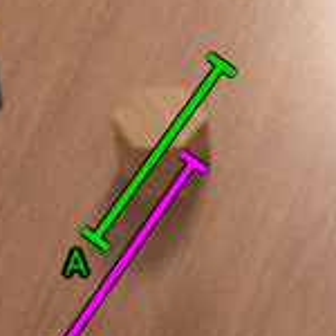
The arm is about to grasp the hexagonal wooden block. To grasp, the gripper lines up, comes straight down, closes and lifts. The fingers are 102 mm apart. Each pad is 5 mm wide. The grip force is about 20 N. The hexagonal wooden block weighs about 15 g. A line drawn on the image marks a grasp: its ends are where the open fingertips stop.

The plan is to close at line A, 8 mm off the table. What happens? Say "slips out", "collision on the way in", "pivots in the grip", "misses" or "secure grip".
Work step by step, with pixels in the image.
Open fingertips: [95, 238] and [221, 64]
Way in: clear.
The fingers overlap it by 19 mm from their tips.
Width at the pads: 35 mm
Once gripped, the pads press on it about 15° from head-on.
Weight: about 15 g
Center of mass: [162, 142], 2 mm horizontally from the middle of where it's gripped
The pads can hold that.
Answer: secure grip
